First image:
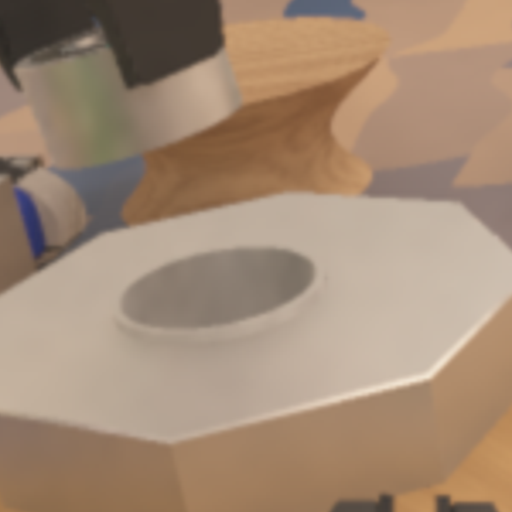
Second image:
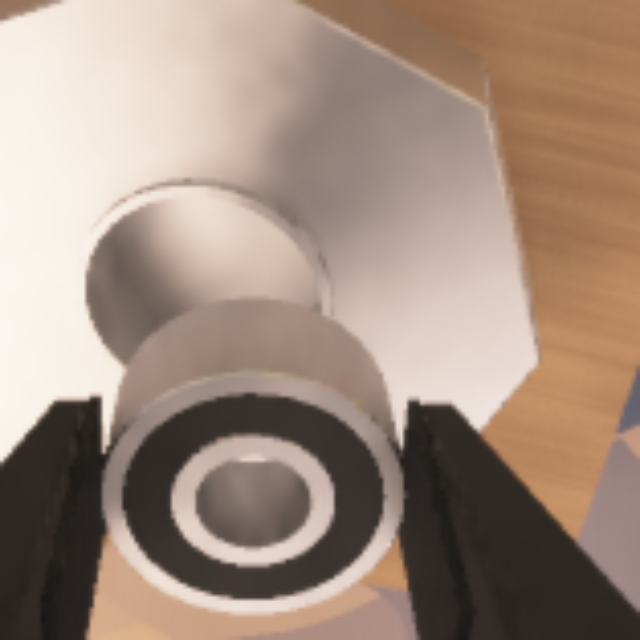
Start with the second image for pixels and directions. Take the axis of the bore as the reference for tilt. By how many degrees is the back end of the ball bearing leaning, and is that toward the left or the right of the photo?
7°, toward the right.
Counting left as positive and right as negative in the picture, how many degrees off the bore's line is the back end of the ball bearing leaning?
-7°
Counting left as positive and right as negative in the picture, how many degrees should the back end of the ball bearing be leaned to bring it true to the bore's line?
7°
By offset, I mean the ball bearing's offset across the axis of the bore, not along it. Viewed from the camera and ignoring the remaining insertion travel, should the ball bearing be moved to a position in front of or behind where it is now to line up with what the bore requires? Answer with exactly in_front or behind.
behind
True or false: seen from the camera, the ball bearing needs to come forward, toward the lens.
False
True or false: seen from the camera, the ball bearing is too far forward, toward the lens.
True
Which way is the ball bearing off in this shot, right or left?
It's off to the right.
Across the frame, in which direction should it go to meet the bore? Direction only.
left
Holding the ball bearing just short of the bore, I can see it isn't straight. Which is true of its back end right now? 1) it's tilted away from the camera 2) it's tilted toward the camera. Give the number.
2
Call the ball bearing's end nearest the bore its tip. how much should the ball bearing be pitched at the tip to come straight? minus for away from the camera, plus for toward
+6°
